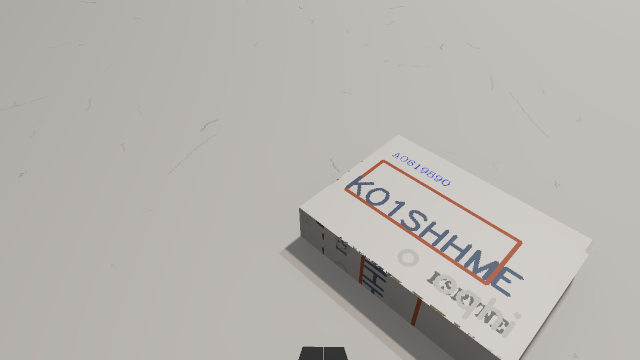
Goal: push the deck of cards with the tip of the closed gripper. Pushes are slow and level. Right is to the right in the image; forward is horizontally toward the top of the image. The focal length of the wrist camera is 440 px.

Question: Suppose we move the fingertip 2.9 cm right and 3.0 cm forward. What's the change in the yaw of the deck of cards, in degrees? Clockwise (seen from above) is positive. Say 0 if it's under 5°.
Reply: 0
